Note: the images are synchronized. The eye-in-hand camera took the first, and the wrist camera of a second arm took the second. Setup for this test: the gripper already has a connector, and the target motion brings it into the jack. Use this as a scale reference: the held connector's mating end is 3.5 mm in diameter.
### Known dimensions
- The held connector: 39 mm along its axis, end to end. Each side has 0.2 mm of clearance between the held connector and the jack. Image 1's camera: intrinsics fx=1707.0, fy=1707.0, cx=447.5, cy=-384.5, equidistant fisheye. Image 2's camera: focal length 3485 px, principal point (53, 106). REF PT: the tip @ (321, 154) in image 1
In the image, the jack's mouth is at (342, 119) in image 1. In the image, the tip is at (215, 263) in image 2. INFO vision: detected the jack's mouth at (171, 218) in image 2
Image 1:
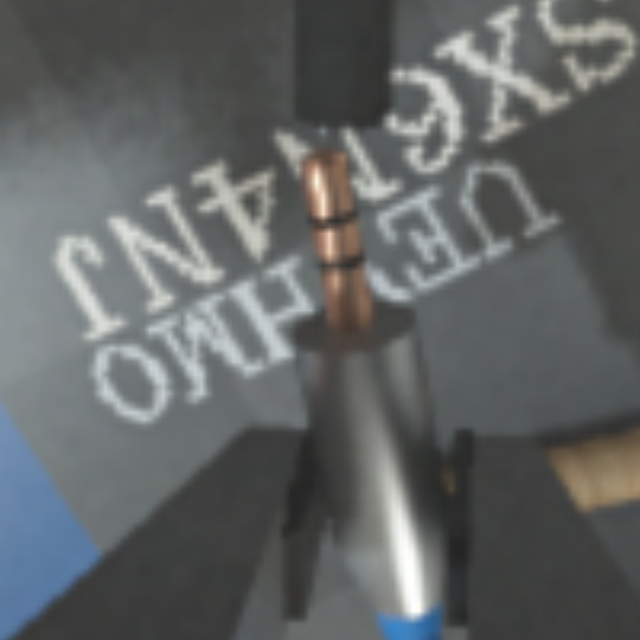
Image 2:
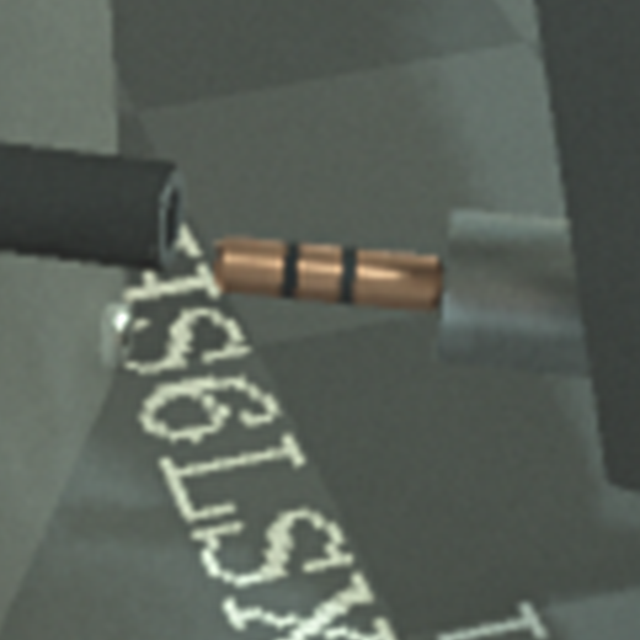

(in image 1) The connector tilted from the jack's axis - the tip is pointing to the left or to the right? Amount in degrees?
9.8° left
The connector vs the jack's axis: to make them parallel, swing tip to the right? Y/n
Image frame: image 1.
yes
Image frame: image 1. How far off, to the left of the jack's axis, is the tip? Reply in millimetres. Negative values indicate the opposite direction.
1.5
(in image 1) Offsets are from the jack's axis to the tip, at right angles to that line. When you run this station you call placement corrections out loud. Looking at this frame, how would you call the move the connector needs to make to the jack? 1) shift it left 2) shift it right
2
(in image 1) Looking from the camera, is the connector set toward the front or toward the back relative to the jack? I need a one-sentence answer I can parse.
It is set toward the back.
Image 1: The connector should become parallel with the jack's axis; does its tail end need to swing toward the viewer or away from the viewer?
toward
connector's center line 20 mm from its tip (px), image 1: (366, 395)
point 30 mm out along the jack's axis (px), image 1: (340, 497)
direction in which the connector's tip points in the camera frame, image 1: [-0.15, -0.99, -0.03]
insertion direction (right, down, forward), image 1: [0.02, -1.00, 0.04]
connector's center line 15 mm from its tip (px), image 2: (458, 287)
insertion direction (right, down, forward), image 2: [-0.96, -0.11, 0.27]
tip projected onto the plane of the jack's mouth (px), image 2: (165, 257)
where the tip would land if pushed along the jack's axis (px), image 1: (322, 112)
